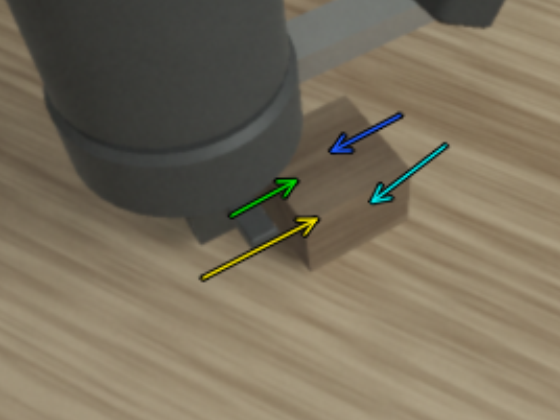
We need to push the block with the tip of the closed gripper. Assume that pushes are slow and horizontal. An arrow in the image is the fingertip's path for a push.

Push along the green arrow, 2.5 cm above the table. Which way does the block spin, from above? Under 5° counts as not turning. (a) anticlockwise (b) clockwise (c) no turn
c
